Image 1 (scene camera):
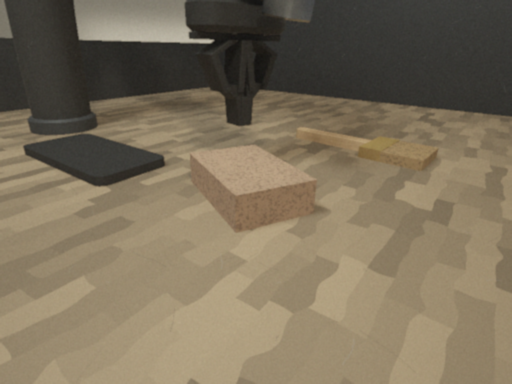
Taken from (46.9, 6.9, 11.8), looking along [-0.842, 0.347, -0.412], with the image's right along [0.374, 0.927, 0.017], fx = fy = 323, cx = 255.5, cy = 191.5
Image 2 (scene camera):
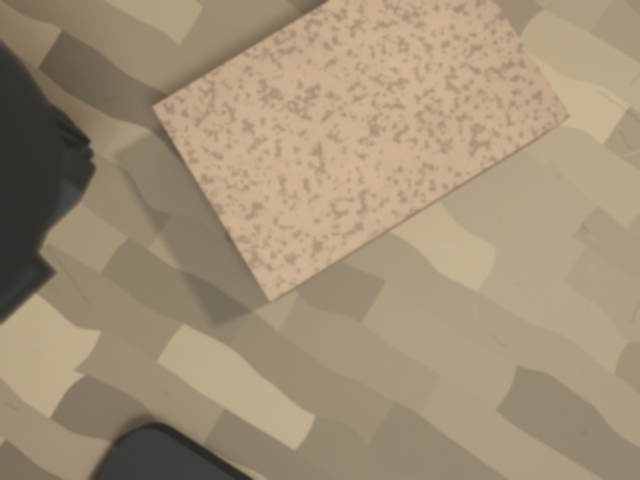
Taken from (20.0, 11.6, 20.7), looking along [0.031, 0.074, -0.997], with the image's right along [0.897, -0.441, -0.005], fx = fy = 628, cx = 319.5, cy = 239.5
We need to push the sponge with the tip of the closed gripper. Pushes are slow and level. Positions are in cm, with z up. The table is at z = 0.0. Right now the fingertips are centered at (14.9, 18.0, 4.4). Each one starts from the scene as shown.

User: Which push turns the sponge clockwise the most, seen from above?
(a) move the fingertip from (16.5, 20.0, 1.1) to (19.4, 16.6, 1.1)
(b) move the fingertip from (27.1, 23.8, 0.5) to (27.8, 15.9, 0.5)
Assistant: (b)

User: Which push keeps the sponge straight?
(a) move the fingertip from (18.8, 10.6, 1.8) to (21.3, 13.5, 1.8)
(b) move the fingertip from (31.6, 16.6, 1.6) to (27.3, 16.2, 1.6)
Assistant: (b)

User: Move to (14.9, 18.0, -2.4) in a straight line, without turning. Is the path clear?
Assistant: No.
